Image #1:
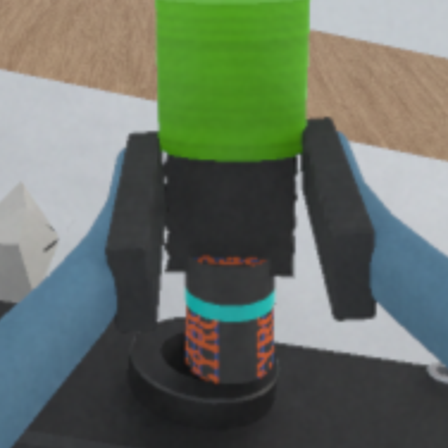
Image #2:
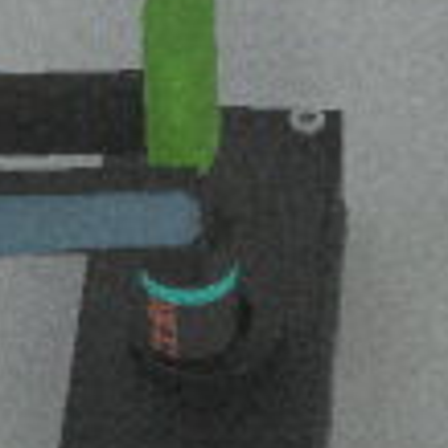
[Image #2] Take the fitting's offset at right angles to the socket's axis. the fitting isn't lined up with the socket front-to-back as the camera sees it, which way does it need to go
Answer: back, away from the camera
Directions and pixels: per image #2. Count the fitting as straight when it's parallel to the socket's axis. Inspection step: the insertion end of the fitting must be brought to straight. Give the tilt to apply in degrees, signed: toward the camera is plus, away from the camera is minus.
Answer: -6.7°
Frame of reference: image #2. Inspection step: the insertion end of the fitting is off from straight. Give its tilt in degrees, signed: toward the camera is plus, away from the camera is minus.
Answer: 6.7°
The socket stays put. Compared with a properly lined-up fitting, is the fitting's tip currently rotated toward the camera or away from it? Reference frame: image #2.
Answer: The tip is rotated 6.7° toward the camera.
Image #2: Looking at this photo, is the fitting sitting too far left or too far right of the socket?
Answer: It's sitting too far left.
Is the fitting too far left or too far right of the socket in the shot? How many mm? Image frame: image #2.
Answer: Left, 2.5 mm
